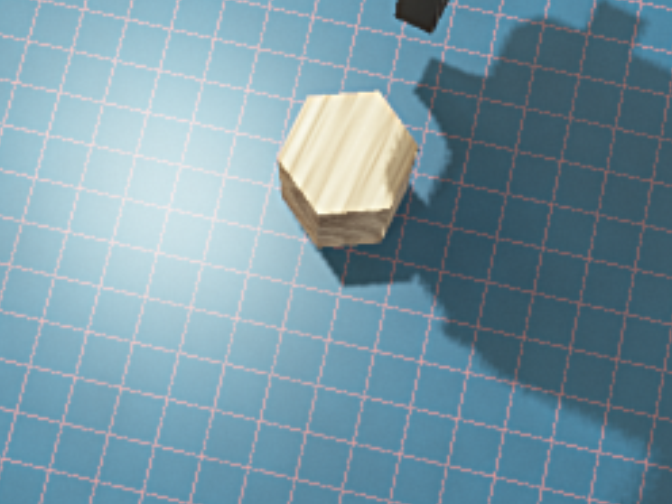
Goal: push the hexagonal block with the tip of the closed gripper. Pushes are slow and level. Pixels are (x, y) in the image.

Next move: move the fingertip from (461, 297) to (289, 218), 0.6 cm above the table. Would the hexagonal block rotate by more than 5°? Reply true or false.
true

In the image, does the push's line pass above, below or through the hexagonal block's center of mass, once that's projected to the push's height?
Below it

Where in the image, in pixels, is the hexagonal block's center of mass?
(346, 173)

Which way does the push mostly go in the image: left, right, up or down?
left
